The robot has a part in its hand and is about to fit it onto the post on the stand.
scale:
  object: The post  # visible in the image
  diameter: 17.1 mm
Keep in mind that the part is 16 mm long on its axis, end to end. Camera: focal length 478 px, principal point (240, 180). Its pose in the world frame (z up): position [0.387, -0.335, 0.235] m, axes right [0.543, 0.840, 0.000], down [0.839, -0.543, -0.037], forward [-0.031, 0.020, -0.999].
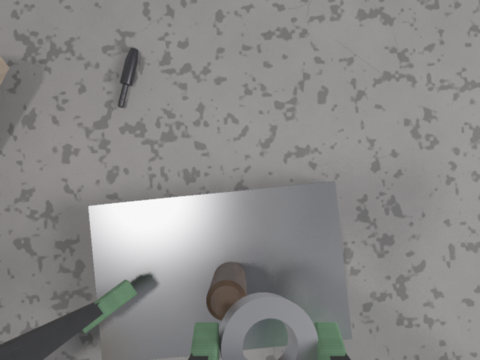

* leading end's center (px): (263, 338)
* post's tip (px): (226, 301)
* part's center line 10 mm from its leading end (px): (267, 343)
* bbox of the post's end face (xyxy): [210, 285, 242, 317]
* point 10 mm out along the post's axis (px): (225, 307)
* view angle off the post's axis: 12°
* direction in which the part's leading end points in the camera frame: [-0.10, 0.14, 0.98]
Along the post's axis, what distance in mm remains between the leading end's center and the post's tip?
Can't tell exactly when looking along the axis: roughly 23 to 44 mm. A look from the side would settle it.
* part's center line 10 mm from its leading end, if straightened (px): (264, 347)
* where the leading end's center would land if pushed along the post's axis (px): (259, 316)
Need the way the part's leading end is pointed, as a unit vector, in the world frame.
[0.04, -0.14, -0.99]
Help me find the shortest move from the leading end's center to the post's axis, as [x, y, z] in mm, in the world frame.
[-12.5, -8.1, 0.0]
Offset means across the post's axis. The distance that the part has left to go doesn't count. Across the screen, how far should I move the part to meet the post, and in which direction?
13.6 mm to the left
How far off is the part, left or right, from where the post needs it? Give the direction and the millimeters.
13.6 mm right
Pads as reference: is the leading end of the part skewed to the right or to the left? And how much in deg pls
left, 6°
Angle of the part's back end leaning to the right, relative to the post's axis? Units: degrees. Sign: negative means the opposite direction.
6
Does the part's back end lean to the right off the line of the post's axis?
yes
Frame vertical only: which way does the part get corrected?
Toward the top
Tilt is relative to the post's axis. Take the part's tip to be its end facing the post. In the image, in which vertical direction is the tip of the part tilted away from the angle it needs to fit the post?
Down
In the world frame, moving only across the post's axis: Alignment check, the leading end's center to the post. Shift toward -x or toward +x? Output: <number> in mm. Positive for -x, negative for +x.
12.5
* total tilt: 9°
